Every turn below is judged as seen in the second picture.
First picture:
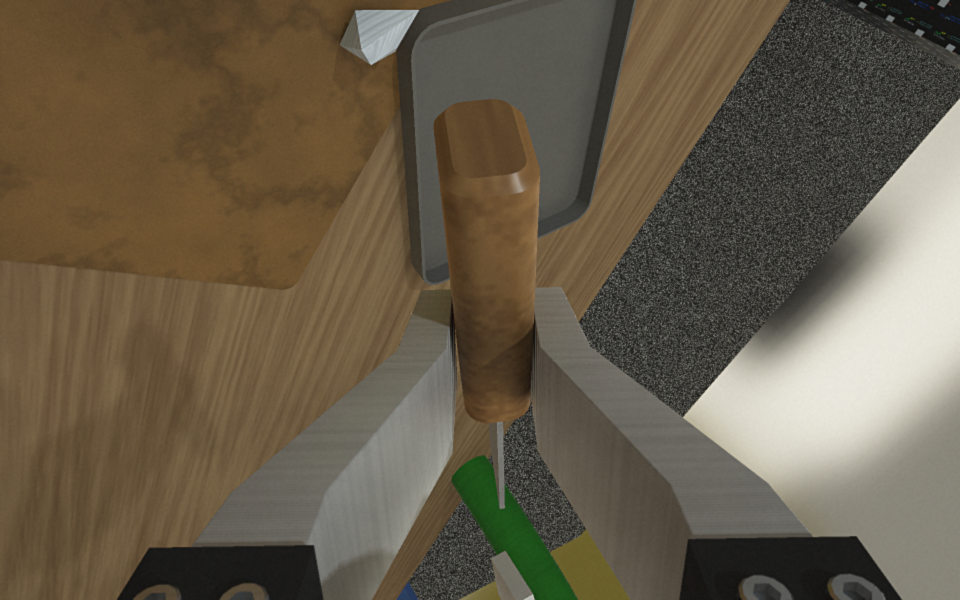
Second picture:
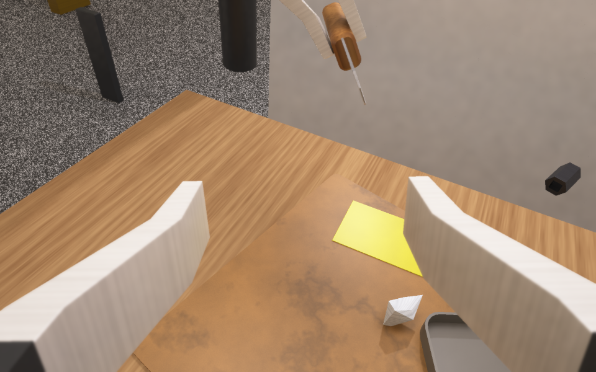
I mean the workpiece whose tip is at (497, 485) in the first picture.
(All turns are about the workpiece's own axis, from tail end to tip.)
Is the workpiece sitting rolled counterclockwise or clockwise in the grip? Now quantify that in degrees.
Clockwise, 7 degrees

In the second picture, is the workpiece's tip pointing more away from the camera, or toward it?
Toward

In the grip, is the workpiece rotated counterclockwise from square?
No
